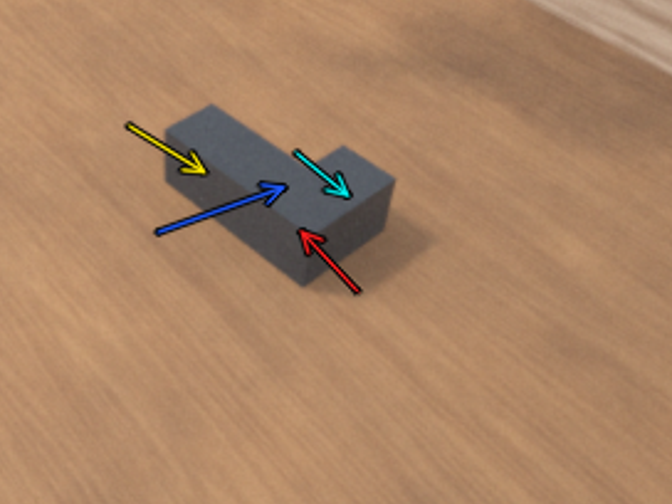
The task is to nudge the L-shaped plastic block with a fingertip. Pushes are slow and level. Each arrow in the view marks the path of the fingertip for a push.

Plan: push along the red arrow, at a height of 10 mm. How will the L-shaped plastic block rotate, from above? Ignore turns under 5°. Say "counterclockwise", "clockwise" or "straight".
straight
